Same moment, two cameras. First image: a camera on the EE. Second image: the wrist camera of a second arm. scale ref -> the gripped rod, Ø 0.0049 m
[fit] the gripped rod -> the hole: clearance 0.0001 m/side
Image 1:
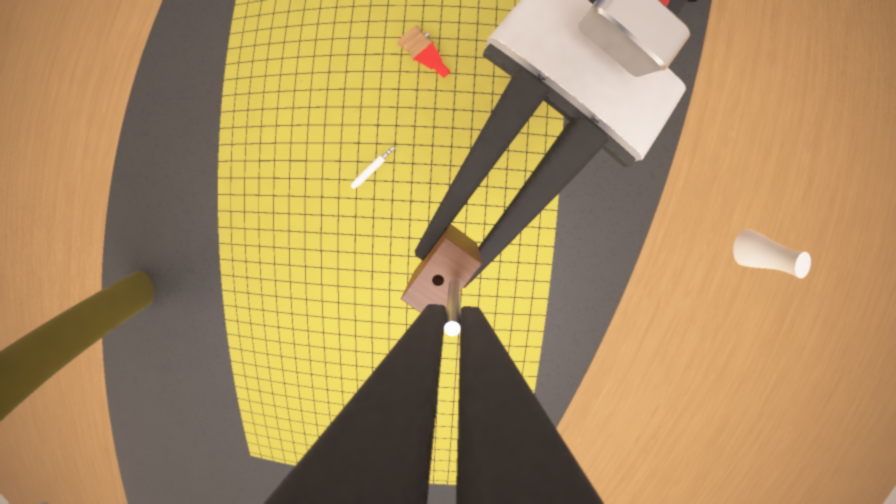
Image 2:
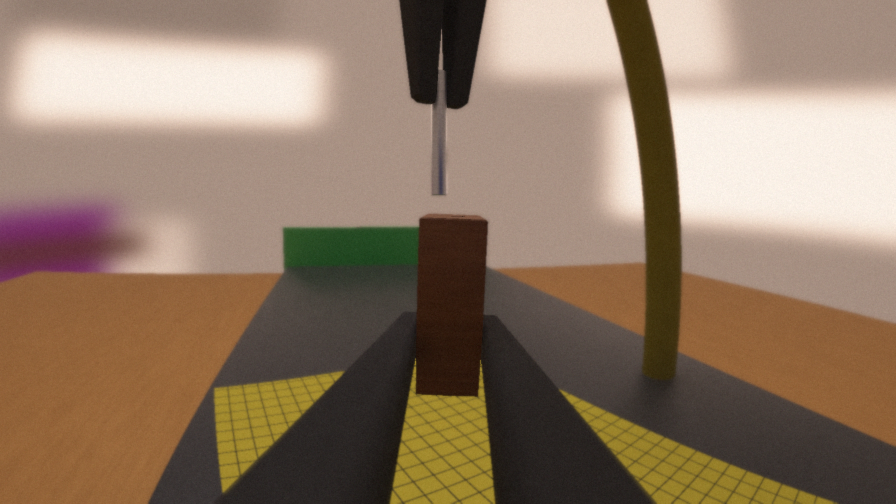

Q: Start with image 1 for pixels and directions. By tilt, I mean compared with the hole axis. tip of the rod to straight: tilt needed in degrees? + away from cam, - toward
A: +5°
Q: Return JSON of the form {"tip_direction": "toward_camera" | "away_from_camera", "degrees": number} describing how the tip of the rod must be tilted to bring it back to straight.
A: {"tip_direction": "away_from_camera", "degrees": 5}
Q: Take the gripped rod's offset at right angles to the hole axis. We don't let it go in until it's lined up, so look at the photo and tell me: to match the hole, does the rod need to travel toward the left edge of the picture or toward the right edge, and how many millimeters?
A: Toward the left edge, 6.9 mm
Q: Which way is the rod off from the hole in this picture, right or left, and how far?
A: Right, 6.9 mm
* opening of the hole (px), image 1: (438, 280)
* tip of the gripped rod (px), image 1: (454, 284)
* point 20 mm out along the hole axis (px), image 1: (435, 294)
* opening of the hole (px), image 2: (457, 216)
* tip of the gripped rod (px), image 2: (439, 195)
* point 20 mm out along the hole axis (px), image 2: (460, 151)
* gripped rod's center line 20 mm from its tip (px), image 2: (439, 129)
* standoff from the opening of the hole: 0.63 cm
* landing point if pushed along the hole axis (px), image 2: (438, 216)
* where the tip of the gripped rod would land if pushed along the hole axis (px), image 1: (454, 280)
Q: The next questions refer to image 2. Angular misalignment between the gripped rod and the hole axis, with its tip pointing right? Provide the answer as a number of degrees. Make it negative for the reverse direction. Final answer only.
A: 3
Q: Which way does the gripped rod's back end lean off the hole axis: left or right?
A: left
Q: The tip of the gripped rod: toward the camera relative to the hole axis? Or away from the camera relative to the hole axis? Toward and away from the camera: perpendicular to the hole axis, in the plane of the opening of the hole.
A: toward
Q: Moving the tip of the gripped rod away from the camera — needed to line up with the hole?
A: yes
